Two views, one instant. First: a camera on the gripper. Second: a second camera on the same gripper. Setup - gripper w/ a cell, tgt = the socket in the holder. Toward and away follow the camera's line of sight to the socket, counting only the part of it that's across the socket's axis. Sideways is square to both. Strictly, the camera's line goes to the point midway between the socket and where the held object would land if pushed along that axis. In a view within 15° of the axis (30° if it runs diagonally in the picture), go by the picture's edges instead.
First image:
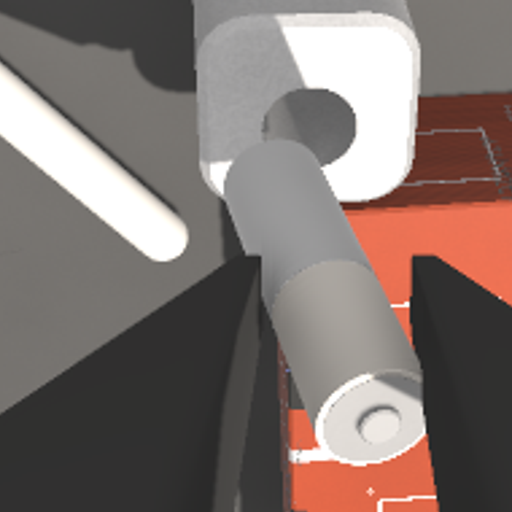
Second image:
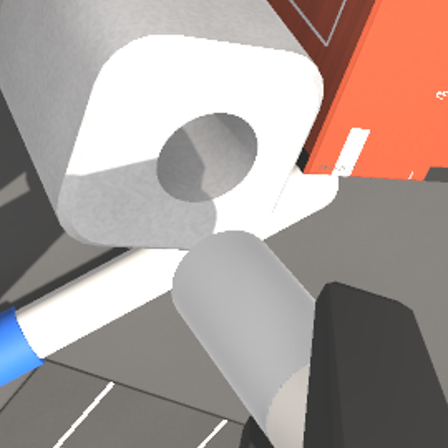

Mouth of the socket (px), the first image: [309, 129]
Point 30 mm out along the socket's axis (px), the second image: [294, 303]
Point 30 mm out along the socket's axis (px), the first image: [329, 246]
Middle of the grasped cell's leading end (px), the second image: [221, 277]
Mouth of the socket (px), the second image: [207, 158]
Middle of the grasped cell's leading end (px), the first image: [271, 181]

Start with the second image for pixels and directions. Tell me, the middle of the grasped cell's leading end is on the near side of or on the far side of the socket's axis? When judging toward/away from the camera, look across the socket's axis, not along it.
Far side

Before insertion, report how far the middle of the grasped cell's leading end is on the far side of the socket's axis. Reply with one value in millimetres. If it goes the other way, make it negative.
+4
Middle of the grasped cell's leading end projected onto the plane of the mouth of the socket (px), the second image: [178, 198]
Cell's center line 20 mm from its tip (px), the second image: [288, 362]

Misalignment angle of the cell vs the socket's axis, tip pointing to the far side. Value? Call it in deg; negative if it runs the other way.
+8

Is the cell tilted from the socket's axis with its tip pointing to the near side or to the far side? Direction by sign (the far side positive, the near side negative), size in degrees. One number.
+8
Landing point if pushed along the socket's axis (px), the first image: [264, 118]

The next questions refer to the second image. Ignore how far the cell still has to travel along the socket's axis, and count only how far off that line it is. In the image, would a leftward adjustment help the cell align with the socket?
No

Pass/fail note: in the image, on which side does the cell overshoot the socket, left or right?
Left

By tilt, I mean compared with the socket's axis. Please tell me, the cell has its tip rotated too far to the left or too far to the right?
Too far to the left.

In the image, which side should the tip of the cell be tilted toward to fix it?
Right
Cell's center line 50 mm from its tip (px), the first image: [377, 420]
